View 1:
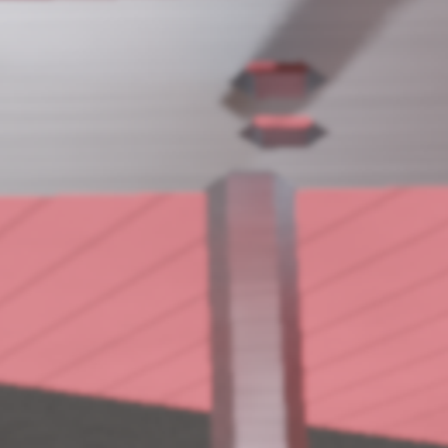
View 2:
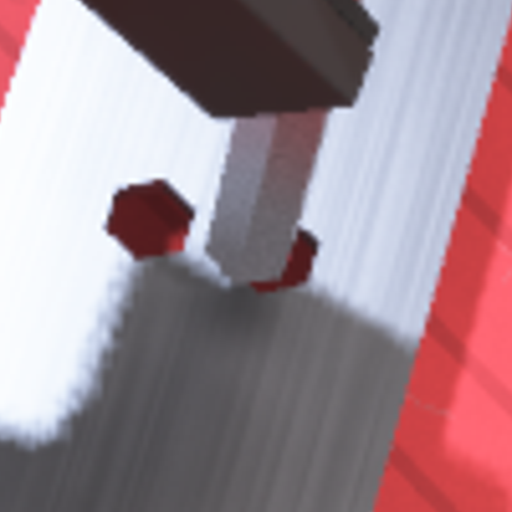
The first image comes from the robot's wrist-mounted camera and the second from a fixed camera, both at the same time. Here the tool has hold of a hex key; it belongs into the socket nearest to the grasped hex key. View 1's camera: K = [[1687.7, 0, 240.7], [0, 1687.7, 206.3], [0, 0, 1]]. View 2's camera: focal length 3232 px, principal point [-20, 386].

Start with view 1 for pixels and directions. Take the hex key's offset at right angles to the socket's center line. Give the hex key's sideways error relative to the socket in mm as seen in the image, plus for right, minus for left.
-3.6 mm
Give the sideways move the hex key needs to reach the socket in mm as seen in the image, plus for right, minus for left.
+3.6 mm
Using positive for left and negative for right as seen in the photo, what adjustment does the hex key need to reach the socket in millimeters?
-3.6 mm
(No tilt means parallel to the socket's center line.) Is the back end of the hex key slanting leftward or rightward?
It slants rightward.
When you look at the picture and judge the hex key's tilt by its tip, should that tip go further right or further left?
The tip should go further right.
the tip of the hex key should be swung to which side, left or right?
right
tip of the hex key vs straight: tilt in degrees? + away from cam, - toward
-3°
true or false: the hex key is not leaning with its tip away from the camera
true
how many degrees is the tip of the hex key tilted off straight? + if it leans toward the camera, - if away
+3°
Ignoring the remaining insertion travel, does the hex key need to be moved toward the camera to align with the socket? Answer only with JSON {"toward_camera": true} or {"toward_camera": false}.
{"toward_camera": false}
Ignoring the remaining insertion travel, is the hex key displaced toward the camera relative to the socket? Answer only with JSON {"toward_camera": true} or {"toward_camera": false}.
{"toward_camera": true}
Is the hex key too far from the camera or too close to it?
Too close to the camera, by 1.9 mm.
